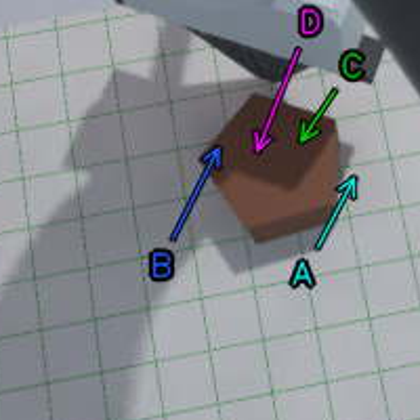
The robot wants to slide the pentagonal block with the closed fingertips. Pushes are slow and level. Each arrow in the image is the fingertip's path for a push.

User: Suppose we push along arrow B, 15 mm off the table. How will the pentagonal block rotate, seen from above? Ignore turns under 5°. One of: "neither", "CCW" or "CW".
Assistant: CW
